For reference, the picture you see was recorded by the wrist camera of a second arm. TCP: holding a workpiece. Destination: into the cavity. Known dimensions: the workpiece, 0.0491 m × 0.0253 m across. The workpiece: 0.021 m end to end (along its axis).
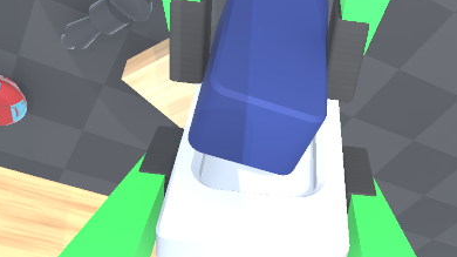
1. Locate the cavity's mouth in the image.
x=264, y=117
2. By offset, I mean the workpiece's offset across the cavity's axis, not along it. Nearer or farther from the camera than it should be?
nearer
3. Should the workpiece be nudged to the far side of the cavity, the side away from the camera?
Yes
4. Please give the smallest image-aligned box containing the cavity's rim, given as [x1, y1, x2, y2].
[195, 60, 318, 193]
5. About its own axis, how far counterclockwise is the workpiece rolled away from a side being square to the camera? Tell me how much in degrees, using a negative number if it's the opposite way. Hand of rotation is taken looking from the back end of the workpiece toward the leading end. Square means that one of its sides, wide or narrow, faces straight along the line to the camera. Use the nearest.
10.7
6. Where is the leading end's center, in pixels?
x=251, y=90
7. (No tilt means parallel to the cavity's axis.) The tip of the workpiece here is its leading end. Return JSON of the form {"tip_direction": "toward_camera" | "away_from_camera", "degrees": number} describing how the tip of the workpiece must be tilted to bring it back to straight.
{"tip_direction": "toward_camera", "degrees": 8.0}
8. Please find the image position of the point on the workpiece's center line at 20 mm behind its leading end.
x=278, y=33
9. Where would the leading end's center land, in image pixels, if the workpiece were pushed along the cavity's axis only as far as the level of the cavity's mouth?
x=247, y=128
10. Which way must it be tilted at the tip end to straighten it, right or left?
right
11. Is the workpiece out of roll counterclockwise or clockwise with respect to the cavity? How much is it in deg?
0.0°
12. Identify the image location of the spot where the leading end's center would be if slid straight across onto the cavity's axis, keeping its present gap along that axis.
x=269, y=80
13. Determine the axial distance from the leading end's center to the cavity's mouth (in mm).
12.6 mm
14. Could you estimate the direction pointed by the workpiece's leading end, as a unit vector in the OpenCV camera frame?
[-0.37, 0.69, 0.63]
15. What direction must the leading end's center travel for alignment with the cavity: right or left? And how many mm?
right, 4.3 mm
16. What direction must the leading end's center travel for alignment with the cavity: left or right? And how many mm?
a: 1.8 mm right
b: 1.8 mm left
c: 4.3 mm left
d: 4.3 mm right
d
